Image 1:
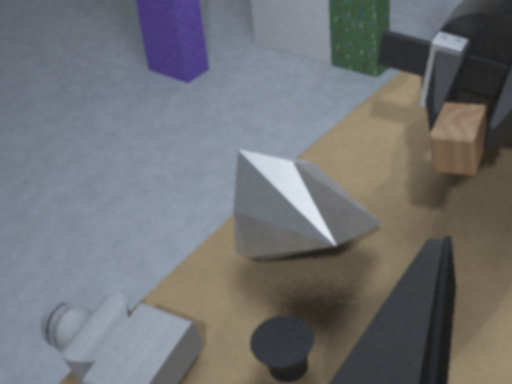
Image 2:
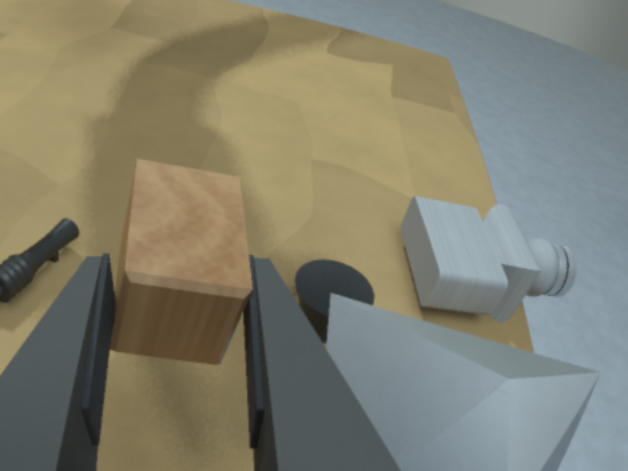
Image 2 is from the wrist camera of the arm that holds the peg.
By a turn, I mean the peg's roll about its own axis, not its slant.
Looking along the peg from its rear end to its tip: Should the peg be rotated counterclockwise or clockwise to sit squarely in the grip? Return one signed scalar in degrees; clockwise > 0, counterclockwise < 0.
-12
